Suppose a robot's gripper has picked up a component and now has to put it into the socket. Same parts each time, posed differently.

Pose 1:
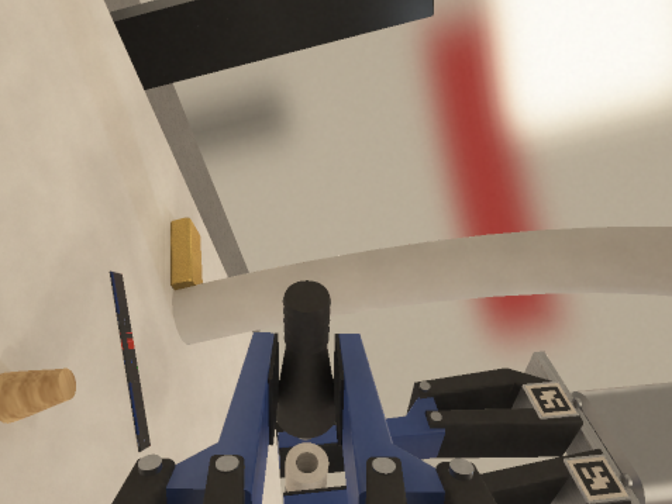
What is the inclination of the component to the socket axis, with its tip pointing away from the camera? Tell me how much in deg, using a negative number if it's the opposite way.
+2
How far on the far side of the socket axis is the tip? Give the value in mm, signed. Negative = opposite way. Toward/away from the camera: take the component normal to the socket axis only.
+3
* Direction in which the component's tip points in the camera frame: [0.00, 0.76, 0.65]

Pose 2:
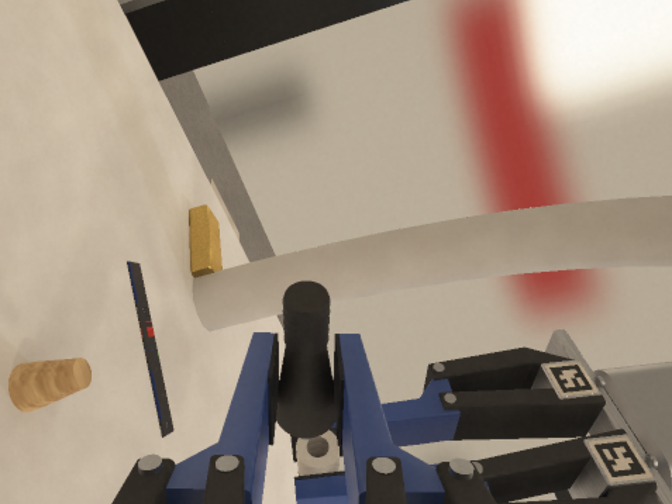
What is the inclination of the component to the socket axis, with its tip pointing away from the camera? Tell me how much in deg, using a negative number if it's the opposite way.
0
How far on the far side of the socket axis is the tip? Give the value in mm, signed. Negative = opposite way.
0
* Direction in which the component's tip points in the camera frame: [0.00, 0.76, 0.65]

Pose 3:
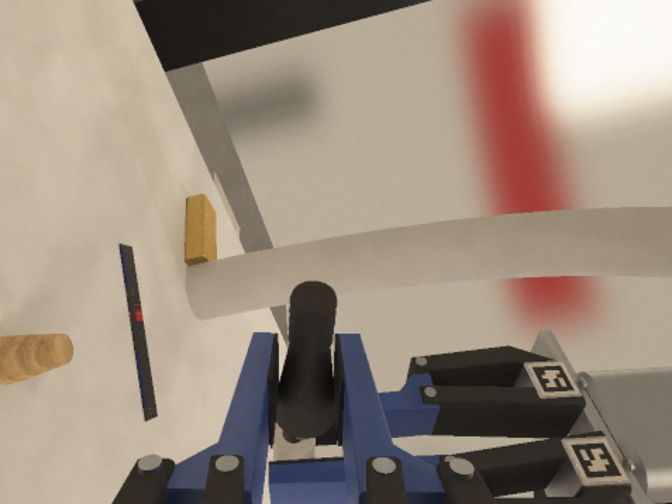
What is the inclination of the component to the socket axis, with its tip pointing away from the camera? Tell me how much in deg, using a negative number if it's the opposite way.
0
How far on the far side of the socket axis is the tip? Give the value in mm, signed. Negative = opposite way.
-3
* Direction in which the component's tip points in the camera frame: [-0.04, 0.76, 0.65]

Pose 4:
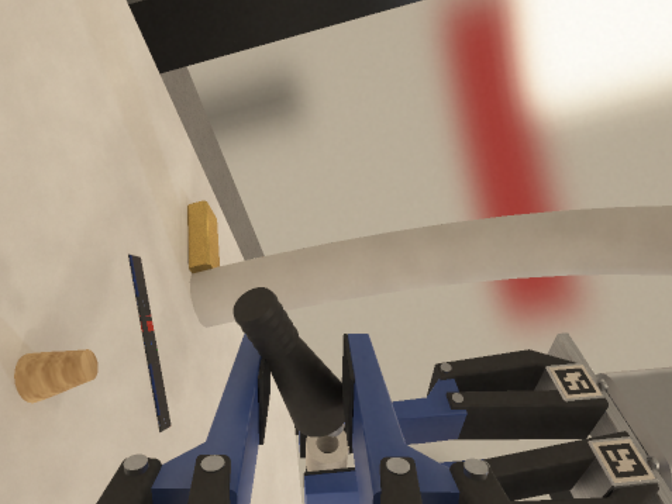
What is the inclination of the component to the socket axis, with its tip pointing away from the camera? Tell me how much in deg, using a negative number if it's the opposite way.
+3
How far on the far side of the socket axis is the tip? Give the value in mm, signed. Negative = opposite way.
-1
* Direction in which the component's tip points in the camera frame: [0.36, 0.70, 0.62]

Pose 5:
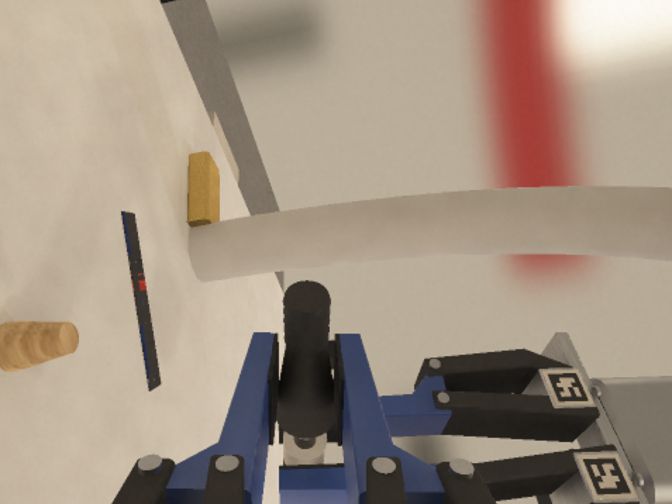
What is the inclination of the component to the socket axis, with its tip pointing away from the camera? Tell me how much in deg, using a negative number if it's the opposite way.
-7
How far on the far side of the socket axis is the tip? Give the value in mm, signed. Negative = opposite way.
0
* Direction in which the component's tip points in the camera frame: [0.00, 0.76, 0.65]

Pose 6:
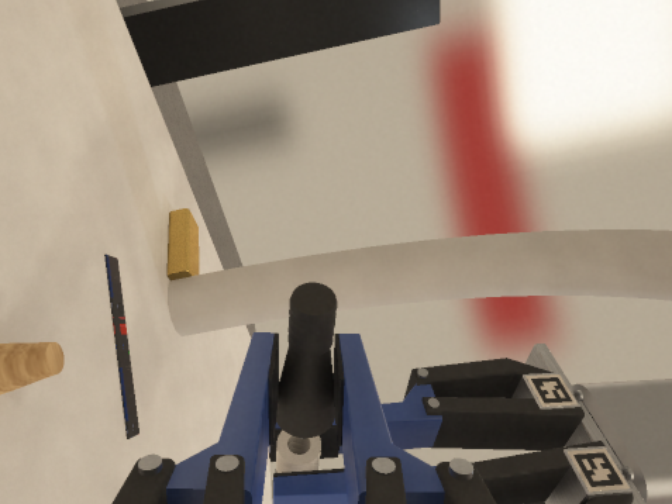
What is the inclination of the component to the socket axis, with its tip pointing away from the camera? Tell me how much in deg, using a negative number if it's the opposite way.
+4
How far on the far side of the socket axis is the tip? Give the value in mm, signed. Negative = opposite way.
+2
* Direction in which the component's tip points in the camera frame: [-0.04, 0.75, 0.67]

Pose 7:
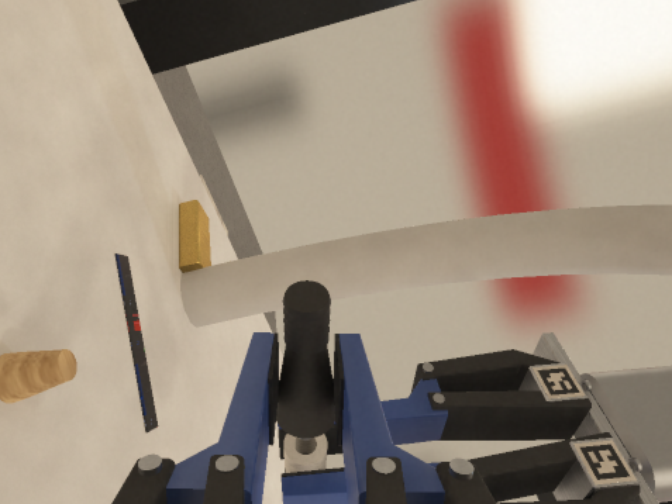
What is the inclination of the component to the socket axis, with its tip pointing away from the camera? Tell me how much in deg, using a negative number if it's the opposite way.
0
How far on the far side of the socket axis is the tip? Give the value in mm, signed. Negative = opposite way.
0
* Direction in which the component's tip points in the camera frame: [0.00, 0.76, 0.65]

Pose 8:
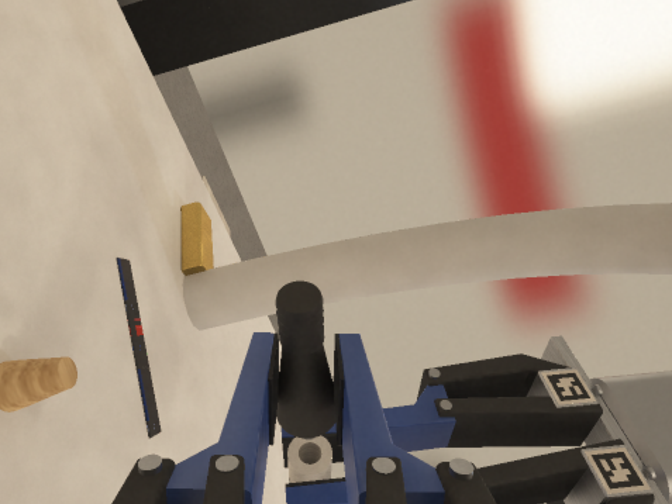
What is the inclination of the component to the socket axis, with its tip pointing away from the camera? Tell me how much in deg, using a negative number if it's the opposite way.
0
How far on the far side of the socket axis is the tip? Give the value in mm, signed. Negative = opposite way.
+4
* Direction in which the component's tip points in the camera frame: [0.05, 0.76, 0.65]
